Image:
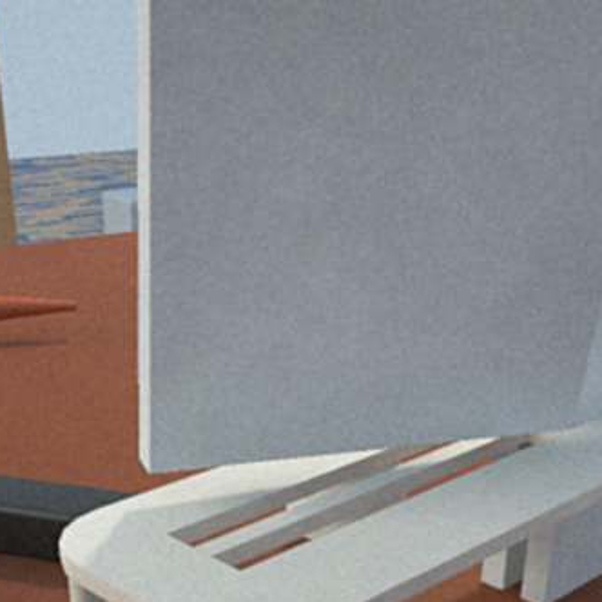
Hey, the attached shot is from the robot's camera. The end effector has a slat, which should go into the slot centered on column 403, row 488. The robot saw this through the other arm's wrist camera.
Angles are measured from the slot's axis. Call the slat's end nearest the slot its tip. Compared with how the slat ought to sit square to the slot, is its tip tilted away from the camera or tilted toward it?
Away from the camera

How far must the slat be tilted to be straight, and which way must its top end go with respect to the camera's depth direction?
3 degrees, top end away from the camera

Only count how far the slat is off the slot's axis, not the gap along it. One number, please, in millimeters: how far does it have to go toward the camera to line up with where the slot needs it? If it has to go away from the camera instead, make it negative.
+6.3 mm

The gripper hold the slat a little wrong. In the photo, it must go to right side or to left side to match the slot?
Right side

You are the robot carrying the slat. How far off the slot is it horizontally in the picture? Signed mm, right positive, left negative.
-5.4 mm

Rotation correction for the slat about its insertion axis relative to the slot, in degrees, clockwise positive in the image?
-23

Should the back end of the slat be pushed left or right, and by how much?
Left, 4°
